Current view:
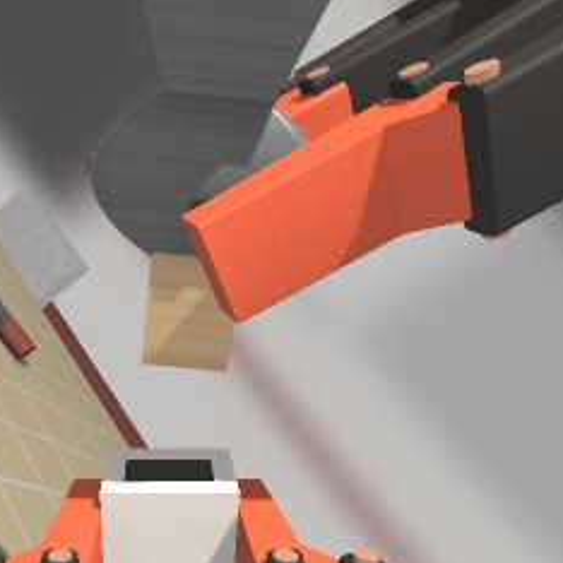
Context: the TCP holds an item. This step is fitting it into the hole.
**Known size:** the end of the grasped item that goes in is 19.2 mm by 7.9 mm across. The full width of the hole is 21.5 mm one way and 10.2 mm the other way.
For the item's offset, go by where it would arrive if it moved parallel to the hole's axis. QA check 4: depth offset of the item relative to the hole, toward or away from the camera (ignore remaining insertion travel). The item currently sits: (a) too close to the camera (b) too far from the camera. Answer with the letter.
b
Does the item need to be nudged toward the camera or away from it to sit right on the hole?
Toward it
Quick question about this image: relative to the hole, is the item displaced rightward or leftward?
It's displaced rightward.
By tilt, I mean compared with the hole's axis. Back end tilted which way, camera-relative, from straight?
Toward the camera.
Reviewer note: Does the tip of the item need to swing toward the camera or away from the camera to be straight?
The tip needs to swing 3° toward the camera.
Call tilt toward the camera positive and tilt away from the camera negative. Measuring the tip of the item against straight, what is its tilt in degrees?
-3°
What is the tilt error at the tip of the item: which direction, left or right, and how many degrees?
Left, 5°
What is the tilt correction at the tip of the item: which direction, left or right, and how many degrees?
Right, 5°
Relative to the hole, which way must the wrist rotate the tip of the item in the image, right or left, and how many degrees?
Right, 5 degrees
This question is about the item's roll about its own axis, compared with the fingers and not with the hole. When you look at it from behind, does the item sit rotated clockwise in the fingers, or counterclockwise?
clockwise
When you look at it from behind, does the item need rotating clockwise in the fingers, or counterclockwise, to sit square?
counterclockwise
